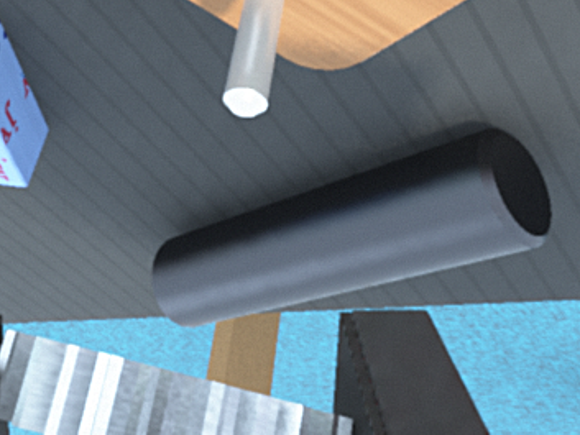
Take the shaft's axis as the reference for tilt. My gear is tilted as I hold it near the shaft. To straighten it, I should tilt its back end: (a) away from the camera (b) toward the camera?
b
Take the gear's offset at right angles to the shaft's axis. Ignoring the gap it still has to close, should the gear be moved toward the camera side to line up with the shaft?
Yes
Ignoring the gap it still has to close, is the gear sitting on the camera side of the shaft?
No
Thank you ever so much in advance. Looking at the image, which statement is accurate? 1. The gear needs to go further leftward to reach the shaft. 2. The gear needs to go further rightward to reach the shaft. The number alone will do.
2
